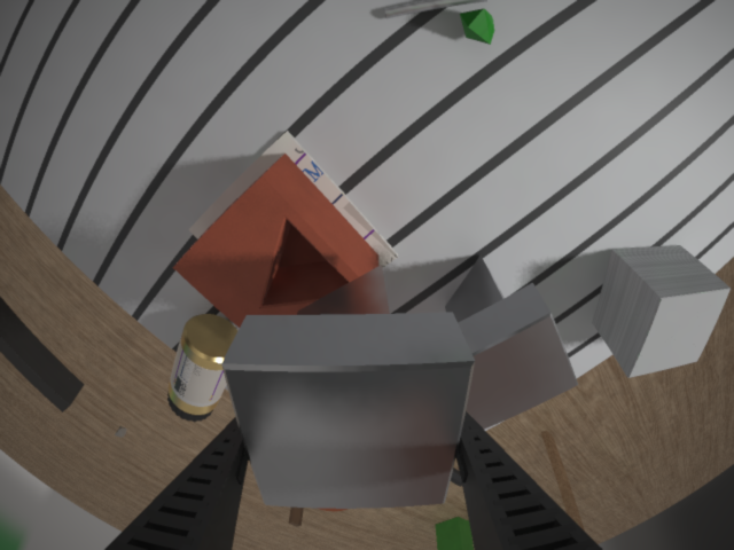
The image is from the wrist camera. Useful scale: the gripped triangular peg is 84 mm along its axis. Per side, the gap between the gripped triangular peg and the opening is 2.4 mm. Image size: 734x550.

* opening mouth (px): (301, 276)
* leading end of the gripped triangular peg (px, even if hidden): (353, 309)
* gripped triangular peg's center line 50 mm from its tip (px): (352, 377)
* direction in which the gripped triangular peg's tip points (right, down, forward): [-0.02, -0.38, 0.92]
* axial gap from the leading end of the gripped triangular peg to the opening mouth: 15.7 mm
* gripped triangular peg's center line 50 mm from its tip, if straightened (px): (346, 392)
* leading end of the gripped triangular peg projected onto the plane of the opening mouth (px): (354, 290)

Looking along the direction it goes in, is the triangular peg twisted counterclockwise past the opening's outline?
No.

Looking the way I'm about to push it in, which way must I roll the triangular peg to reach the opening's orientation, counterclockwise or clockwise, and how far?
Counterclockwise, 39°.

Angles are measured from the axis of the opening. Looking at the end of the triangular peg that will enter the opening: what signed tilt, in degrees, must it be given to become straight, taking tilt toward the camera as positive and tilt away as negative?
9°

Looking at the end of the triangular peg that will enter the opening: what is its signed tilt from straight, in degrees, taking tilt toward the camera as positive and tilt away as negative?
-9°

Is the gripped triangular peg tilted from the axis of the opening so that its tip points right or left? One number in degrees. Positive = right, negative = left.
0

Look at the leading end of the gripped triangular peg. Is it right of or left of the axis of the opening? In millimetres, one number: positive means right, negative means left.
26.7

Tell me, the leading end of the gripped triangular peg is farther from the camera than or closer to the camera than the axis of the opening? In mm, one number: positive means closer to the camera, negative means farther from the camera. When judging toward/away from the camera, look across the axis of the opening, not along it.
-2.0

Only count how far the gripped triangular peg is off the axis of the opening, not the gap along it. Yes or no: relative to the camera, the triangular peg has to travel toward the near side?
Yes
